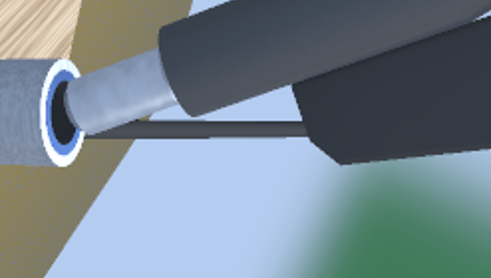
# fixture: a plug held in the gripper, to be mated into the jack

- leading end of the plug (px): [74, 110]
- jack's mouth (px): [64, 112]
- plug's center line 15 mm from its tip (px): [220, 57]
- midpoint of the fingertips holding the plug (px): [278, 36]
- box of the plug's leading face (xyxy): [63, 90, 84, 129]
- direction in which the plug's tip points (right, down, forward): [-0.90, 0.31, 0.31]
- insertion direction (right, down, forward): [-0.95, -0.02, 0.31]
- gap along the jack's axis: 1.0 mm
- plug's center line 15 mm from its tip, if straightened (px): [228, 112]
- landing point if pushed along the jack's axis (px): [64, 109]

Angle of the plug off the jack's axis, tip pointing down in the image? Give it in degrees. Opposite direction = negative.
19.1

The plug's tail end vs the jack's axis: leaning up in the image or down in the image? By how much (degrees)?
19.1° up

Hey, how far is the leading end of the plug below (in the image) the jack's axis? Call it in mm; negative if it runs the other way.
-0.3

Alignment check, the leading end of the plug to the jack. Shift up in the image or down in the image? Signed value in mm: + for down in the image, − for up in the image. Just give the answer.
0.3
